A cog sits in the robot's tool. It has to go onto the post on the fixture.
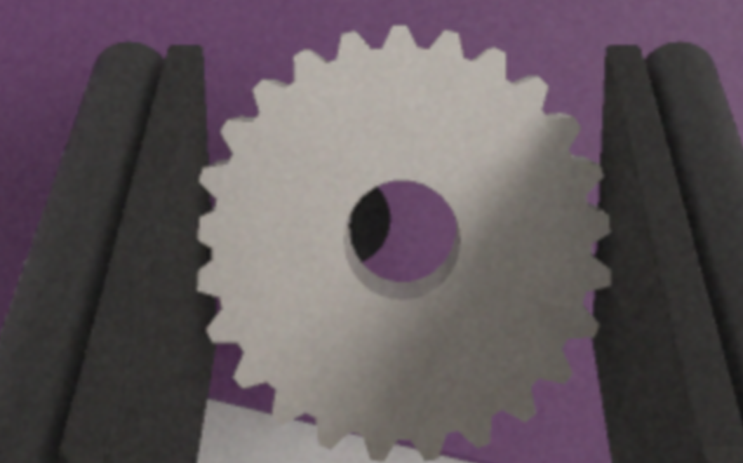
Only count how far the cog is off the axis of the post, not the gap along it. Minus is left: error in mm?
3 mm

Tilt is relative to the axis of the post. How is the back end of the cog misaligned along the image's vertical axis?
Tilted down

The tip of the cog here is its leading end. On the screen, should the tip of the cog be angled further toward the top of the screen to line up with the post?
No

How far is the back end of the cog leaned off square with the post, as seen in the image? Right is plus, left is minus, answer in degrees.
-2°

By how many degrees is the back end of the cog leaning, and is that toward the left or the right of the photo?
2°, toward the left.

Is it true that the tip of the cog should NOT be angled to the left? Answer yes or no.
no
